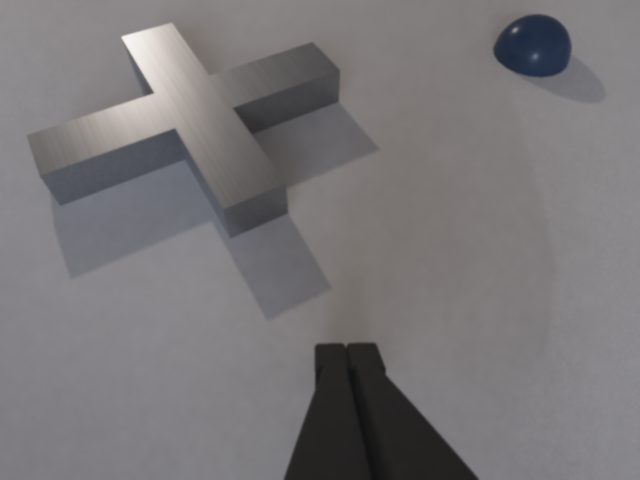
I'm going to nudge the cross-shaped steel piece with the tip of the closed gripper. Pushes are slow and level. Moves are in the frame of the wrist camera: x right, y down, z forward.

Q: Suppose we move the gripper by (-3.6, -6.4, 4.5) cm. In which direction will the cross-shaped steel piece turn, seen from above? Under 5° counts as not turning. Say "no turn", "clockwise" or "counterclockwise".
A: no turn

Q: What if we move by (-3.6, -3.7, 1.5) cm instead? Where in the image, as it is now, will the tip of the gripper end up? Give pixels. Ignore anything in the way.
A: (239, 250)

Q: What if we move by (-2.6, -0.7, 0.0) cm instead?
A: (260, 348)
